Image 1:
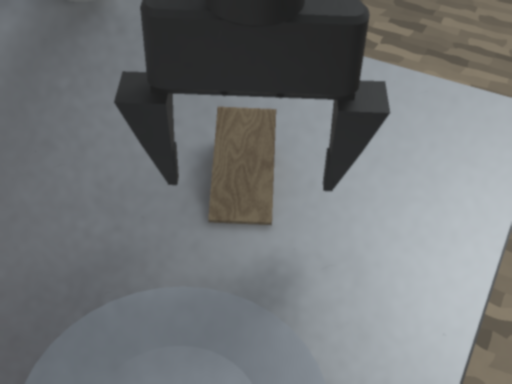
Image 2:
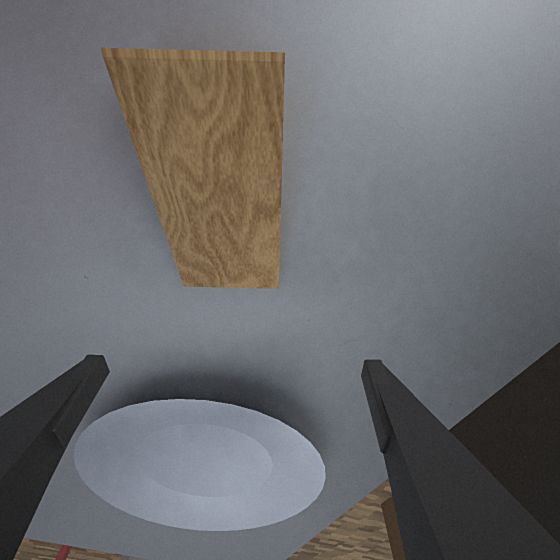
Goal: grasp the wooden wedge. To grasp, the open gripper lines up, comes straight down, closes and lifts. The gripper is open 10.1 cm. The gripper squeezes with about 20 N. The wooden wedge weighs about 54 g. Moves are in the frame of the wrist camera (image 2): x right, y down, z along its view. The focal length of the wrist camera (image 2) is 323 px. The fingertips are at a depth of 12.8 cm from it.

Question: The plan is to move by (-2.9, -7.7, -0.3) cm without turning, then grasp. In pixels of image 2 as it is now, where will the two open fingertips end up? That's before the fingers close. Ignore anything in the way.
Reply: (30, 166) and (290, 171)

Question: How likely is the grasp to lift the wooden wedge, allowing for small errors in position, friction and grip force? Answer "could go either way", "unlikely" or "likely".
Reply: likely
